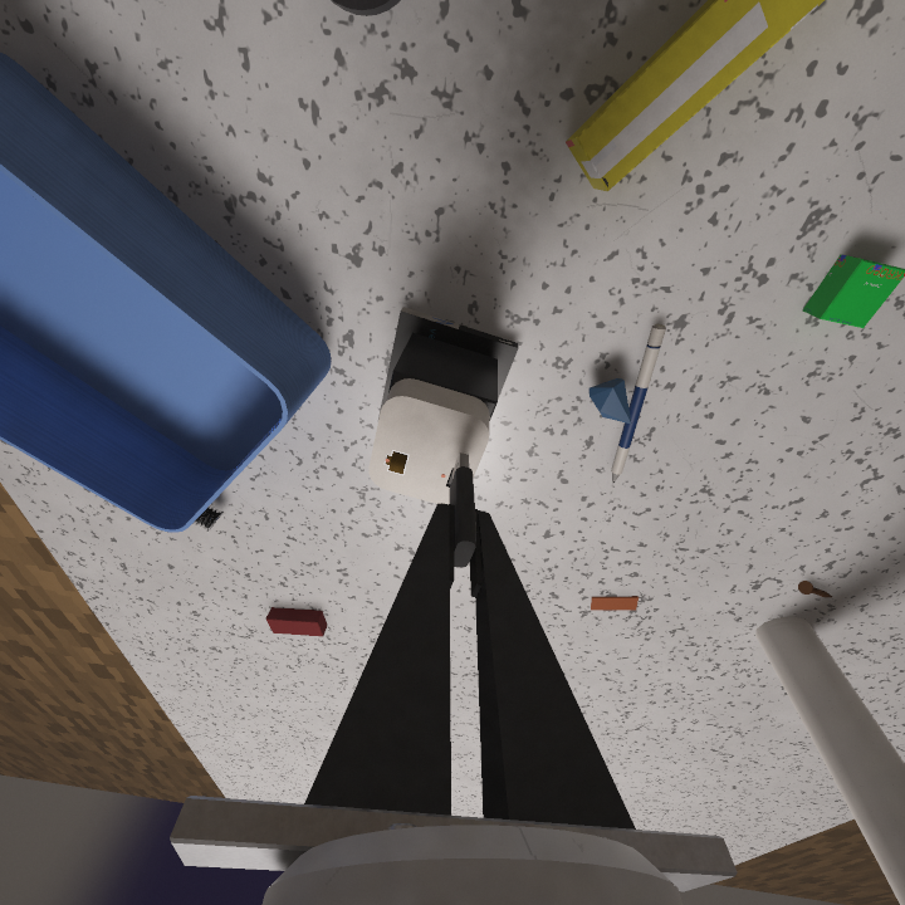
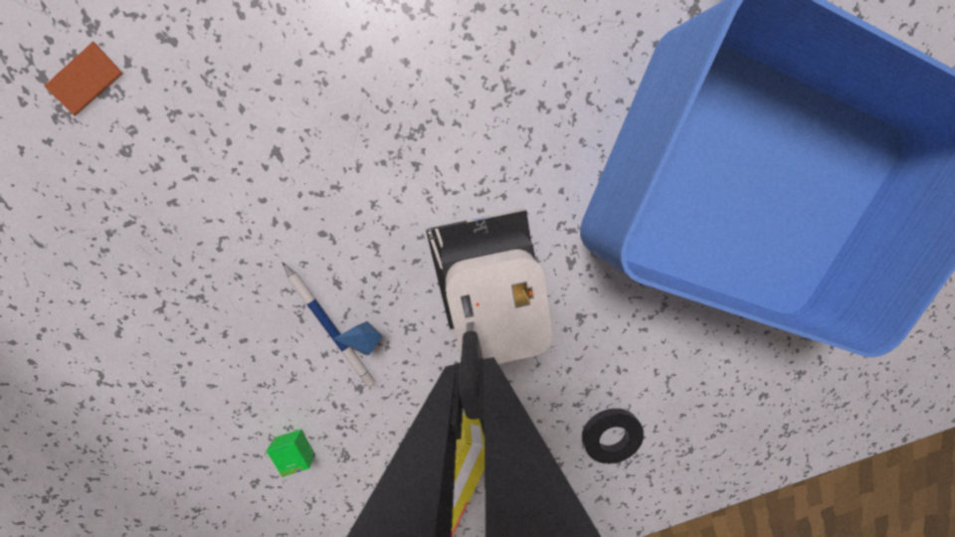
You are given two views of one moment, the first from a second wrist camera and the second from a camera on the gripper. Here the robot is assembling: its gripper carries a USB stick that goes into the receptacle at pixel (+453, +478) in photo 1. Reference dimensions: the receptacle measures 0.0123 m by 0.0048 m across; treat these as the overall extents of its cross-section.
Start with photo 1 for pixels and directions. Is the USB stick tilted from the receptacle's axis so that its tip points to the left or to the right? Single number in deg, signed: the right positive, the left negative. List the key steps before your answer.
Tip at (460, 463)
50 mm back along its center line: (462, 549)
If it were straight, that would be at (449, 548)
The difference has a component of 12.7 px to the right
At about 2.84 px/mm, that's 12.7 / 2.84 = 4.5 mm
Its back end leans asin(4.5 / 50) = 5° that way, so its tip points to the left
So: -5
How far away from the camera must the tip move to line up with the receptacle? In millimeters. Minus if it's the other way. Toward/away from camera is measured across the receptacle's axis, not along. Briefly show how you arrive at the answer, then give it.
Photo 1: tip at (460, 463), receptacle at (453, 478)
Photo 2: tip at (472, 332), receptacle at (467, 306)
Let g be the gap along the axis, d the offset away from photo 1's camera, and s the offset to the right in photo 1
s ≈ 2.2 mm
In photo 1 it looks -7.1 mm out along the axis: 0.63 g + 0.77 d - 0.01 s = -7.1
In photo 2 it looks 13.2 mm out along the axis: 0.4 g - 0.89 d + 0.23 s = 13.2
Solving: g = 4.0 mm, d = -12.5 mm
So: 12.5
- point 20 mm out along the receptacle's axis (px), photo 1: (449, 507)
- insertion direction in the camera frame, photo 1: [0.09, -0.58, 0.81]
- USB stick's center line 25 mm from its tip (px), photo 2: (472, 360)
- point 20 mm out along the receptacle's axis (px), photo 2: (469, 324)
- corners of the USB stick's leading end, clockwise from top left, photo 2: (465, 322), (474, 321), (479, 341), (471, 343)
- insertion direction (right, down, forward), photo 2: [-0.08, -0.30, 0.95]
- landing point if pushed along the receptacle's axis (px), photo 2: (472, 328)
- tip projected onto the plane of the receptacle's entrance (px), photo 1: (461, 458)
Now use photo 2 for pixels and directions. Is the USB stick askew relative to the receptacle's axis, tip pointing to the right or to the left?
right
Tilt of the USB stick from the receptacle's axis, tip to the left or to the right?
right
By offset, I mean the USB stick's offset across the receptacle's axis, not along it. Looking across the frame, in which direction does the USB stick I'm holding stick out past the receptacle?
To the right.
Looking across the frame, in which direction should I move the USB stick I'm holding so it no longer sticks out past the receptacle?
To the left.
